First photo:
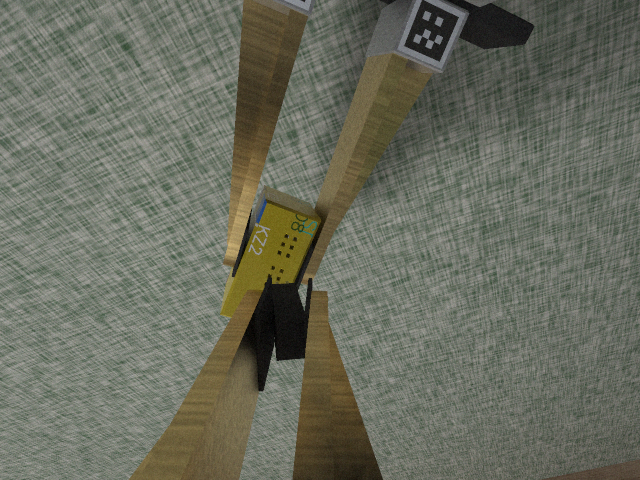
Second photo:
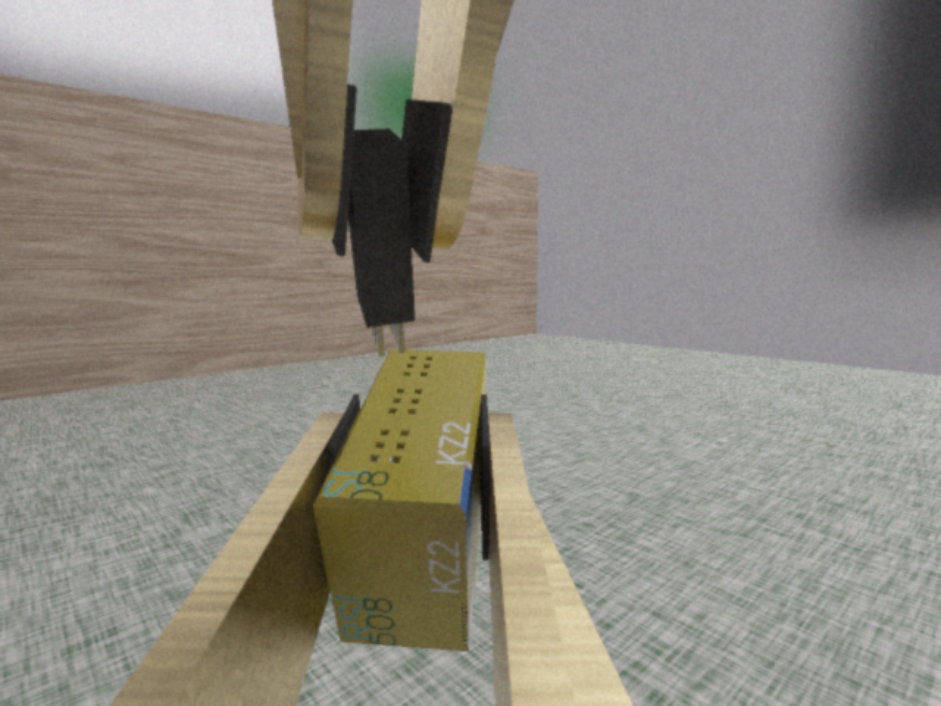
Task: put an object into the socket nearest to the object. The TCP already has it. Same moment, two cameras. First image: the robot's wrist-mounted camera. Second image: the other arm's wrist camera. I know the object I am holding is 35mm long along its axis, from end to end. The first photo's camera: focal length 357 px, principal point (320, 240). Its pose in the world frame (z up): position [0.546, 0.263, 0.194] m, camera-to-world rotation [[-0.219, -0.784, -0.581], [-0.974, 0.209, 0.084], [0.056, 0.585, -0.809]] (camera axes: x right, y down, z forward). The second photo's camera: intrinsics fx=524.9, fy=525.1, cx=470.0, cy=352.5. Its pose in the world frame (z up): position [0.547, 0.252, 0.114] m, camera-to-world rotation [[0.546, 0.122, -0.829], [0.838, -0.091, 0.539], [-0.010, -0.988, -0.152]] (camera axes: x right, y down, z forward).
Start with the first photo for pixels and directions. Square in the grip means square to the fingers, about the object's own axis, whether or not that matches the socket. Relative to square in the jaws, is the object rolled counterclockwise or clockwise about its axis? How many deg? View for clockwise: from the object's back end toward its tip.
counterclockwise, 1 degree

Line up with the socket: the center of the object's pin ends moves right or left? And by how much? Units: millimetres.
left, 2.1 mm

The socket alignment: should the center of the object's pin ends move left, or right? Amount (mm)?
left, 2.1 mm

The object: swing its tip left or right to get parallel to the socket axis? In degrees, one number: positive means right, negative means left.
1

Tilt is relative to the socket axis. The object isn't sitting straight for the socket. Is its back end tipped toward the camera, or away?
Toward

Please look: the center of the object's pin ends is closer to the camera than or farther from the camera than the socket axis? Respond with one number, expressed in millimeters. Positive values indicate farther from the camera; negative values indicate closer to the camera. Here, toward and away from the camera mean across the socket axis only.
0.6

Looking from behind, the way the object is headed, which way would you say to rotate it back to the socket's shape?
Clockwise.

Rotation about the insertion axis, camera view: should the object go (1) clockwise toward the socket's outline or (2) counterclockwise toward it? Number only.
1
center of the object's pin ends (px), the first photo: (282, 292)
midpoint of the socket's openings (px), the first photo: (274, 277)
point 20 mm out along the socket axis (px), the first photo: (277, 301)
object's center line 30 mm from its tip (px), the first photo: (289, 332)
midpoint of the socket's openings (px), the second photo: (405, 400)
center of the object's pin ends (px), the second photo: (388, 343)
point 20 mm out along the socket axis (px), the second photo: (397, 302)
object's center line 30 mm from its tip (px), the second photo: (373, 168)
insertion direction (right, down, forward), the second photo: [0.01, 0.89, 0.46]
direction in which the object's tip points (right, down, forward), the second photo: [-0.01, 0.84, 0.54]
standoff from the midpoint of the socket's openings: 12.3 mm
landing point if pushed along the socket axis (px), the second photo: (393, 401)
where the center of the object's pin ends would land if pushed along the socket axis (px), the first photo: (280, 278)

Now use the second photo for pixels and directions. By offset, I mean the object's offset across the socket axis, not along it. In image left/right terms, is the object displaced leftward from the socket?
Yes

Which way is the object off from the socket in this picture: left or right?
left
